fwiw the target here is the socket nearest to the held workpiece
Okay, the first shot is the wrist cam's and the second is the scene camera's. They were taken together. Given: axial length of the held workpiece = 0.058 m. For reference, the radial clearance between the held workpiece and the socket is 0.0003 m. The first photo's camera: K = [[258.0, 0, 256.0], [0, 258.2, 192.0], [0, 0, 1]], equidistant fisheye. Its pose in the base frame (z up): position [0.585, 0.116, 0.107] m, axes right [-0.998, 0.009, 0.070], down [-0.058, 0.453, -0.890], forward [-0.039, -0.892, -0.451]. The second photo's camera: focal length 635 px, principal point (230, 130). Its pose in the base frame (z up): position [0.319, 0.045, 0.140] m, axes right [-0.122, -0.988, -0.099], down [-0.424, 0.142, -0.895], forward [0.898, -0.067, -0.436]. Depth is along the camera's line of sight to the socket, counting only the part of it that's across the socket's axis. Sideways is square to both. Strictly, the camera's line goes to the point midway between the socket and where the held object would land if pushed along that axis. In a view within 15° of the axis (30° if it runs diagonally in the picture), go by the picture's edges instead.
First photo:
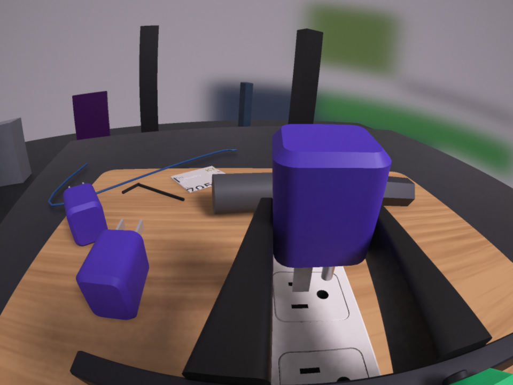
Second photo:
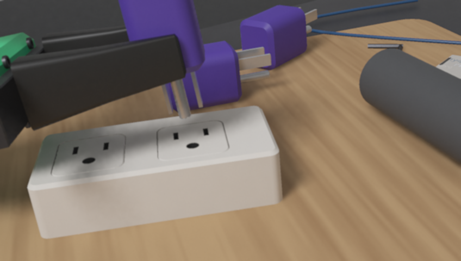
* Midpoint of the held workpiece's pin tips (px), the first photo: (312, 277)
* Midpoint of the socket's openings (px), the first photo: (309, 294)
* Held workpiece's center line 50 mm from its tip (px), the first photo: (327, 162)
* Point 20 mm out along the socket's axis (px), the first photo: (319, 260)
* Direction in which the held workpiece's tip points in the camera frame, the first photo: [0.05, 0.84, 0.54]
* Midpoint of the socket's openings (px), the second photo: (191, 139)
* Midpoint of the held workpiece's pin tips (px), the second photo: (185, 112)
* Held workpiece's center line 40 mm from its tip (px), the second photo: (161, 16)
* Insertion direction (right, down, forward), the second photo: [0.10, 0.89, 0.44]
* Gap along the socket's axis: 12 mm
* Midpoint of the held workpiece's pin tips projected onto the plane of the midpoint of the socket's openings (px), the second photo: (189, 138)
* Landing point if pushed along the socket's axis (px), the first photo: (306, 296)
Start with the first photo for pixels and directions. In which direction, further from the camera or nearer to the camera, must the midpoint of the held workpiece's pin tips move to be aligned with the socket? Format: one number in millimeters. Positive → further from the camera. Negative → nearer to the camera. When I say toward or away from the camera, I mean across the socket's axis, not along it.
1
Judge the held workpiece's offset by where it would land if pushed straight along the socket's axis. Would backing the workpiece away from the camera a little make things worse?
No
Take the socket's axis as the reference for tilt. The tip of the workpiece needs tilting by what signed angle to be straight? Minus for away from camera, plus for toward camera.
+8°
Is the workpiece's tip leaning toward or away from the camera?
It's leaning away from the camera.
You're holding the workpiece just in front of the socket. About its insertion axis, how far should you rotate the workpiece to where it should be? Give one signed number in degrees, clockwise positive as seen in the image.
-3°
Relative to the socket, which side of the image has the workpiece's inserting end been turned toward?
Right
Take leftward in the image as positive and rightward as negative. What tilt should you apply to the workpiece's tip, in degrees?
4°
